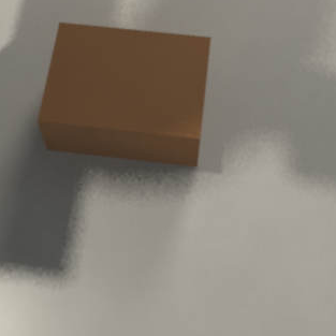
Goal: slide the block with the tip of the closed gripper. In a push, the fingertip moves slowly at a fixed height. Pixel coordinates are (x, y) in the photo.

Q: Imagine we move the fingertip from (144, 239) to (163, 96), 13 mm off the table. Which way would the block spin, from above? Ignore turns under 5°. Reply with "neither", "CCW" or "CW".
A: CCW
